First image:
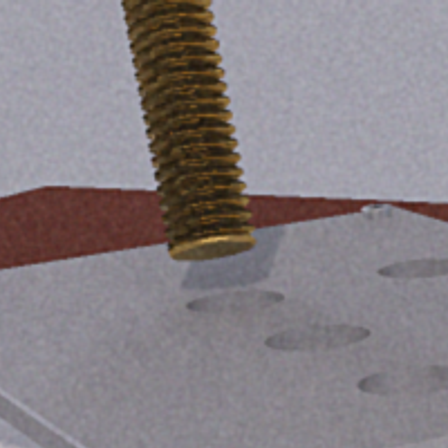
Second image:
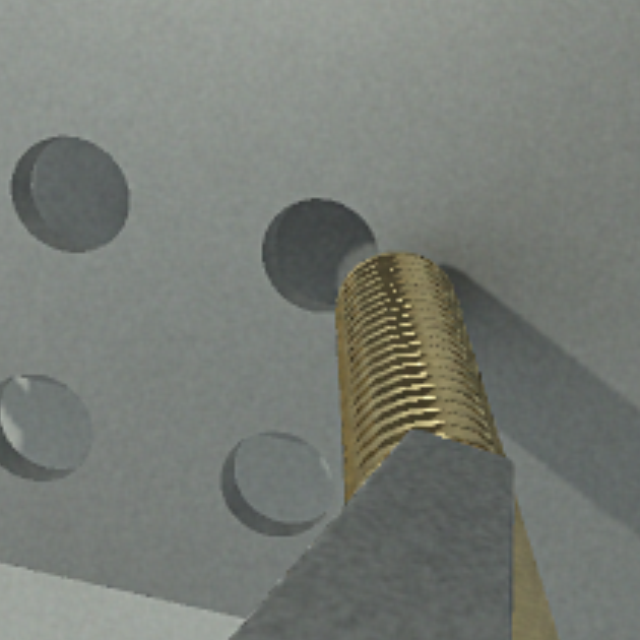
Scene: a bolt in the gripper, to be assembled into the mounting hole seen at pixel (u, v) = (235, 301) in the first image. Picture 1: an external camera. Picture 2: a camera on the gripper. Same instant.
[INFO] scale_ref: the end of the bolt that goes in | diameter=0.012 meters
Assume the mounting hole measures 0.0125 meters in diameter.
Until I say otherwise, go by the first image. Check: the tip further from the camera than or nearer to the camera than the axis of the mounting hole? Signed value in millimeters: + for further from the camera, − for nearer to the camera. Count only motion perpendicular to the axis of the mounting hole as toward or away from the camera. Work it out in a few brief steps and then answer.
The first image: tip at [213, 251], mounting hole at [235, 301]
The second image: tip at [395, 302], mounting hole at [320, 256]
Let g be the gap along the axis, d the offset away from the first image's camera, and s the offset to the right in the first image
s ≈ -2.0 mm
In the first image it looks 6.8 mm out along the axis: 0.98 g + 0.21 d = 6.8
In the second image it looks 8.0 mm across the axis (down is positive): 0.91 d + 0.43 s = 8.0
Solving: g = 4.9 mm, d = 9.7 mm
Answer: +9.7
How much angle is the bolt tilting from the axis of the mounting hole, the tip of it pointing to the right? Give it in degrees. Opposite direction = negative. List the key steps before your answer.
Tip at [213, 251]
30 mm back along its center line: [171, 30]
If it were straight, that would be at [184, 20]
The difference has a component of 14.1 px to the left
At about 7.86 px/mm, that's 14.1 / 7.86 = 1.8 mm
Its rear end leans asin(1.8 / 30) = 3° that way, so its tip points to the right
Answer: +3
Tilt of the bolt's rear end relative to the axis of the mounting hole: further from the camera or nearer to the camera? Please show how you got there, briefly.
If it were straight, the bolt would be seen about 79° from end-on
It's seen about 101° from end-on
Its rear end leans 101 - 79 = 22° further from the camera, so its tip points nearer to the camera
Answer: Further
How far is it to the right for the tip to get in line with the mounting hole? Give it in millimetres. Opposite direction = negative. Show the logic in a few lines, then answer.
Tip at [213, 251], mounting hole at [235, 301]
Gap along the axis ≈ 4.9 mm
Pushed straight in, it lands at [218, 287]
Its miss has a component of 15.7 px to the left
Scale that way ≈ 7.8 px/mm
Offset = 15.7 / 7.8 = 2.0 mm
Answer: +2.0
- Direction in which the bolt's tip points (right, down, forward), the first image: [0.19, 0.98, -0.03]
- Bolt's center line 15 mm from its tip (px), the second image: [407, 367]
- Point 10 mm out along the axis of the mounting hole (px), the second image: [283, 279]
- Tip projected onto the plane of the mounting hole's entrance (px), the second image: [409, 290]
